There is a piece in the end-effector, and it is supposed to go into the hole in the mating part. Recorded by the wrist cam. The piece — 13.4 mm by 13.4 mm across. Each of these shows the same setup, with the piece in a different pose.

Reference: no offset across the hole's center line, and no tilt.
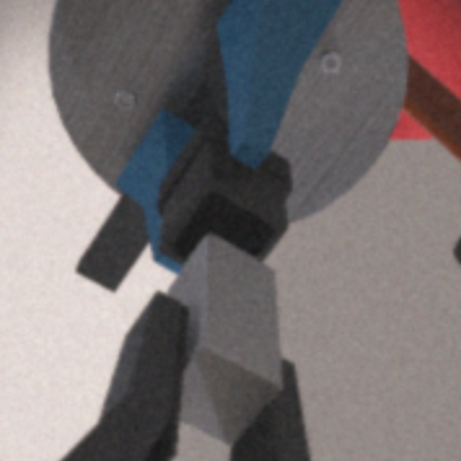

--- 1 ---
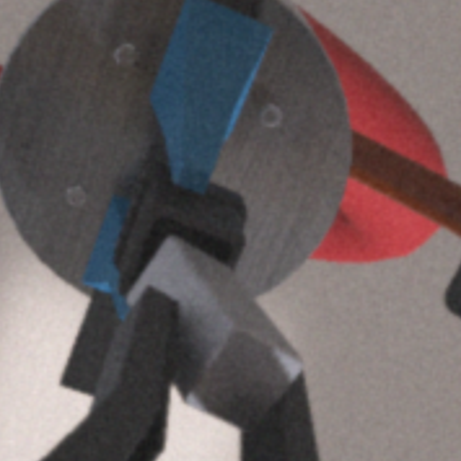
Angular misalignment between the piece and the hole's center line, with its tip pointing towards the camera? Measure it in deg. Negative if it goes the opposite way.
8.1
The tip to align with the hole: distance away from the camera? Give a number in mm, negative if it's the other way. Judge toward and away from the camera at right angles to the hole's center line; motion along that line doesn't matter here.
-1.6
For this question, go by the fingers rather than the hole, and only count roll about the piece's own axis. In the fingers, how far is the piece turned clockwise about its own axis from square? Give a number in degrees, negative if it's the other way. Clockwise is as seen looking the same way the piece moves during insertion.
3.5
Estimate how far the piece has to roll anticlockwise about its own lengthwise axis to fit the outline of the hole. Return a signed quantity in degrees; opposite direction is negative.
13.5
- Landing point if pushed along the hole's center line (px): (178, 275)

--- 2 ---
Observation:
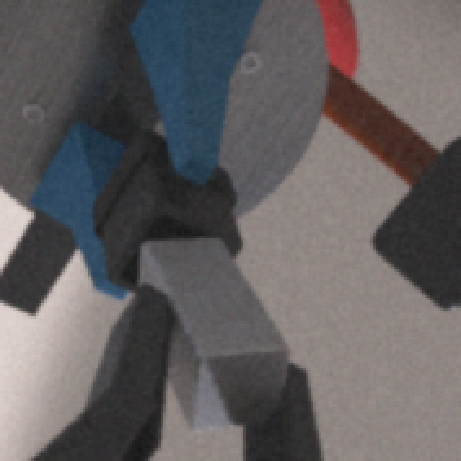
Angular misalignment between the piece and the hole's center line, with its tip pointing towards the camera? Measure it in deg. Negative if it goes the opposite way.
2.3
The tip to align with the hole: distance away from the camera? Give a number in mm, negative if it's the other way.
-0.1
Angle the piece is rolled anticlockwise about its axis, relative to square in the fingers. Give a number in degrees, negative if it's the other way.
27.7
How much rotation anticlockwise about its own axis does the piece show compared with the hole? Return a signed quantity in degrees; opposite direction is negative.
26.4
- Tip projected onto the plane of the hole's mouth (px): (176, 262)

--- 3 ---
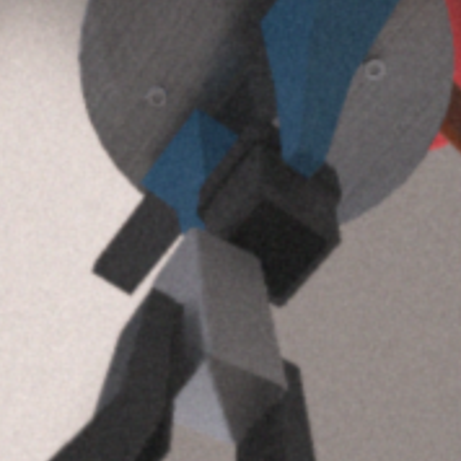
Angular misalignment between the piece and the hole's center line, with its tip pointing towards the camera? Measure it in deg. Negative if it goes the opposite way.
4.8
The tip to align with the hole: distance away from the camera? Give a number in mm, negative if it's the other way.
-0.8
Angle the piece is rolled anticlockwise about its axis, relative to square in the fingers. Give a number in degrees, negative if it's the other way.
0.0
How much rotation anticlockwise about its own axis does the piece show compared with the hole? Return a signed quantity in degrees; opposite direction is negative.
3.1
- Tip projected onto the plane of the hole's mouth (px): (206, 253)
